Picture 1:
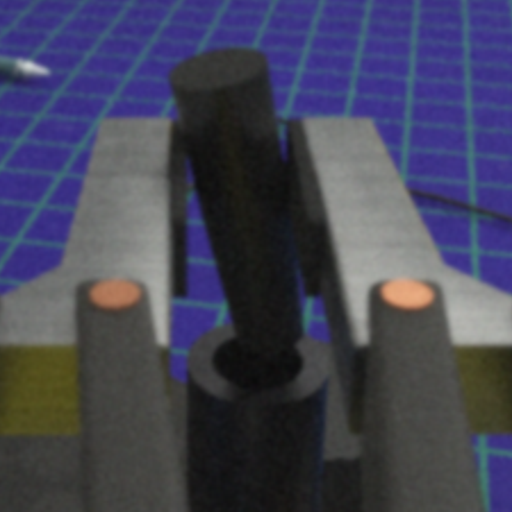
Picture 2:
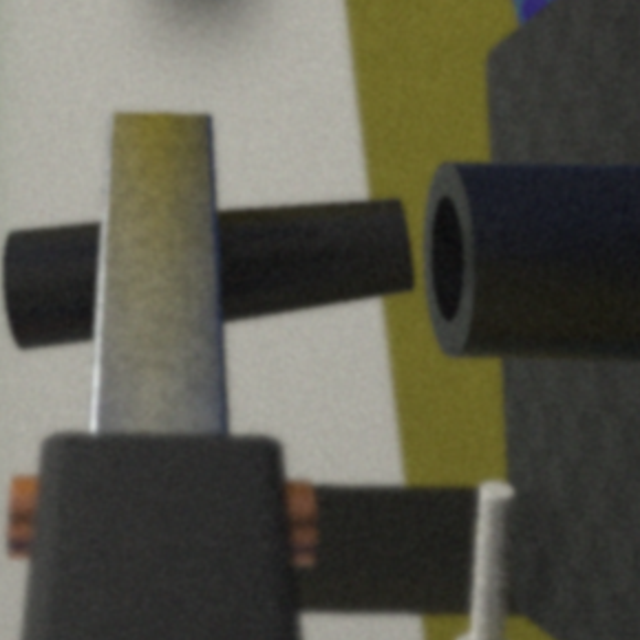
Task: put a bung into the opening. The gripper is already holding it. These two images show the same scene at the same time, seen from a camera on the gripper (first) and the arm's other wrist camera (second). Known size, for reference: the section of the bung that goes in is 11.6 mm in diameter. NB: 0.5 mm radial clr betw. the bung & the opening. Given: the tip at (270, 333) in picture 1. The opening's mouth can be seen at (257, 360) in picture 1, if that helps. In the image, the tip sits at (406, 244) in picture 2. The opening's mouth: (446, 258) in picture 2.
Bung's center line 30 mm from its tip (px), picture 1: (231, 138)
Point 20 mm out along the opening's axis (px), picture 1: (261, 233)
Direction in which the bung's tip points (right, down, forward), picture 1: [0.19, 0.90, 0.39]
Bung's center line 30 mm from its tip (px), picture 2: (111, 278)
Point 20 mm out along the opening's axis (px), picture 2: (247, 254)
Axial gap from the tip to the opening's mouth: 4.2 mm
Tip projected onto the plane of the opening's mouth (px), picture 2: (449, 244)
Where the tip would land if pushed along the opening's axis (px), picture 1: (269, 359)
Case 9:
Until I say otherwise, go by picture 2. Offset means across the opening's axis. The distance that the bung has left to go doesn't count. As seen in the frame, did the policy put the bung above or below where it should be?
Above
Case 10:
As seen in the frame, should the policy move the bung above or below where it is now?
Below
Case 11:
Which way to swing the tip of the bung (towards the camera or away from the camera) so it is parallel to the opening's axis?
Away
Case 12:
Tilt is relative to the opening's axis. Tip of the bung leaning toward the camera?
Yes
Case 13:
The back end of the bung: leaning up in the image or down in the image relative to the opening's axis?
Down
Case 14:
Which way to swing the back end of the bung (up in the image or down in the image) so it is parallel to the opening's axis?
Up
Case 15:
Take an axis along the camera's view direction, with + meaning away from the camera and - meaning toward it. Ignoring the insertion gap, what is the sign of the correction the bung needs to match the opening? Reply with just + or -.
+
